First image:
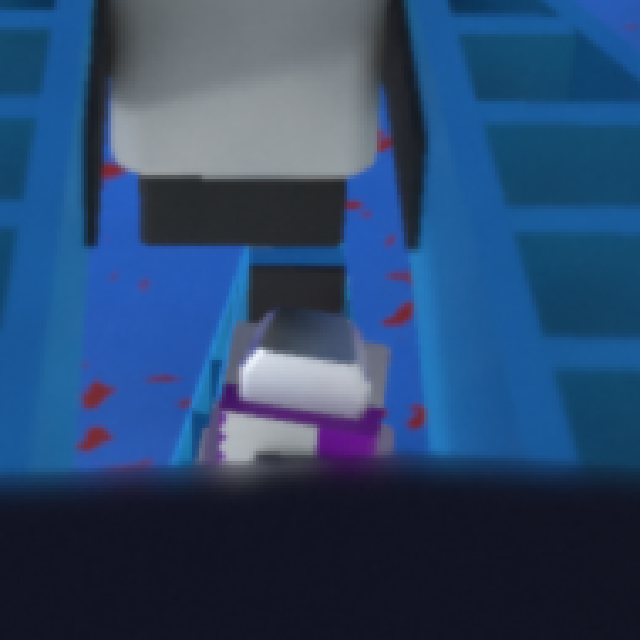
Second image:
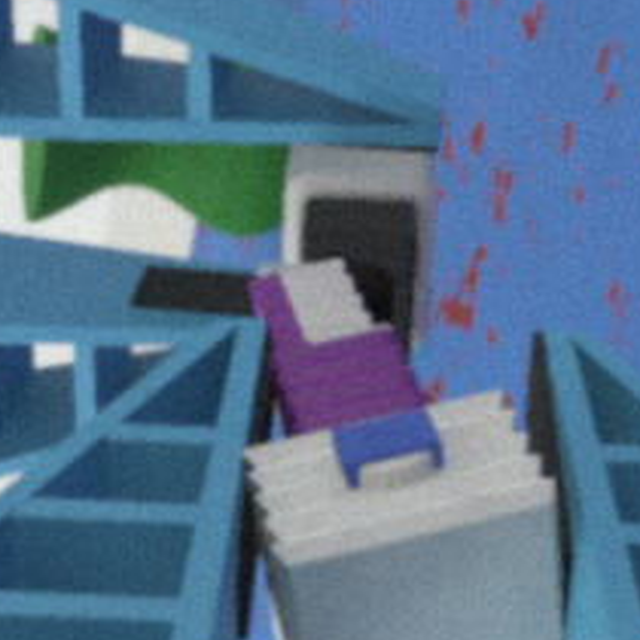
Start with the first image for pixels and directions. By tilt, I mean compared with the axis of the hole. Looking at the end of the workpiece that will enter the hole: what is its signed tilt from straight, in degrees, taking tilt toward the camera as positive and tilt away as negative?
14.0°

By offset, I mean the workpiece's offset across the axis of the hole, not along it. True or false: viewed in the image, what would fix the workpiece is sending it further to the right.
False

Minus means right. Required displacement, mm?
4.5 mm

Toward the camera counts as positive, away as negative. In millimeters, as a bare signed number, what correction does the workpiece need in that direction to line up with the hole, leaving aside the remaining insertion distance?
-4.2

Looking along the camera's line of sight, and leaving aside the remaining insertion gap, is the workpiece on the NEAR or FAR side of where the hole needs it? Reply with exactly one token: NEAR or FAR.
NEAR
